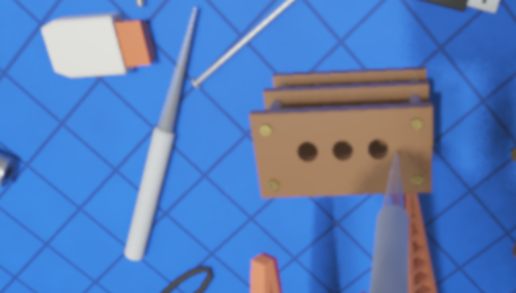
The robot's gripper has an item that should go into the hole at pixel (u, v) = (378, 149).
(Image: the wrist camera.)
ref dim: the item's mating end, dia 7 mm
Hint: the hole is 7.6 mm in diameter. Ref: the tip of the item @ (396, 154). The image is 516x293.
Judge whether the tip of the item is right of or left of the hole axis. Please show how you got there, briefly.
Tip at (396, 154), hole at (378, 149)
Gap along the axis ≈ 7.5 mm
Pushed straight in, it lands at (396, 147)
Its miss has a component of 17.9 px right
Scale that way ≈ 2.77 px/mm
Offset = 17.9 / 2.77 = 6.5 mm
Answer: right
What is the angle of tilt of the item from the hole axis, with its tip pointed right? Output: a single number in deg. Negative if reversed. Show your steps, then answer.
Tip at (396, 154)
50 mm back along its center line: (393, 212)
If it were straight, that would be at (396, 215)
The difference has a component of 3.5 px left
At about 3.48 px/mm, that's 3.5 / 3.48 = 1.0 mm
Its tail end leans asin(1.0 / 50) = 1° that way, so its tip points right
Answer: 1
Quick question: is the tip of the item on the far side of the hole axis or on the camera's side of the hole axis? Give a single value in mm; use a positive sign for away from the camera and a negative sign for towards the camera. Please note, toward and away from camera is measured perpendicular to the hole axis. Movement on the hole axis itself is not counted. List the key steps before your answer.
Tip at (396, 154), hole at (378, 149)
Gap along the axis ≈ 7.5 mm
Pushed straight in, it lands at (396, 147)
Its miss has a component of 2.2 px towards the camera
Scale that way ≈ 2.7 px/mm
Offset = 2.2 / 2.7 = 0.8 mm
Answer: -0.8
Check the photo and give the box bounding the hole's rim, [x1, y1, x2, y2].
[367, 139, 388, 159]
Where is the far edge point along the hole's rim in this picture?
(377, 159)
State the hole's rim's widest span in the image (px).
21 px
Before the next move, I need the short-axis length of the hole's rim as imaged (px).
20 px
